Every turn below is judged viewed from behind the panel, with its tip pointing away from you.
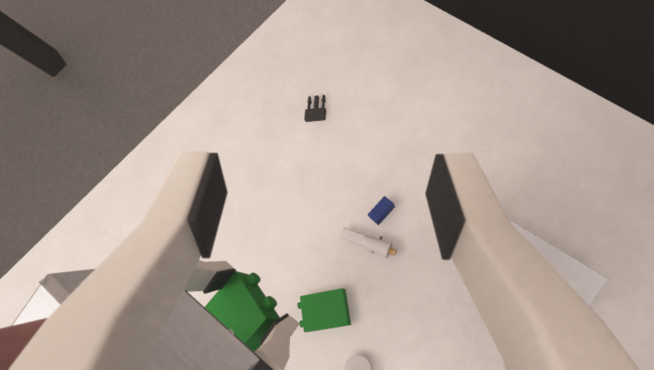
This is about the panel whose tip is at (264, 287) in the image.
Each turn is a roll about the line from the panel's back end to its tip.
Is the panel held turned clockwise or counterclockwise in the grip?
counterclockwise

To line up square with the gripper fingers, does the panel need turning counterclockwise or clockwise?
clockwise

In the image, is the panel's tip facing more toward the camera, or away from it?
toward
